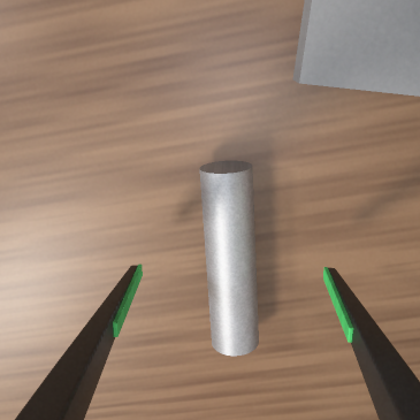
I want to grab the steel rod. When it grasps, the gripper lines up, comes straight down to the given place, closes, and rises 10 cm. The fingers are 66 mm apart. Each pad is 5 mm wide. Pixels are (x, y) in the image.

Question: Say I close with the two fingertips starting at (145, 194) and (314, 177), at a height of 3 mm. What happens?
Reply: It's held firmly, and lifts cleanly.
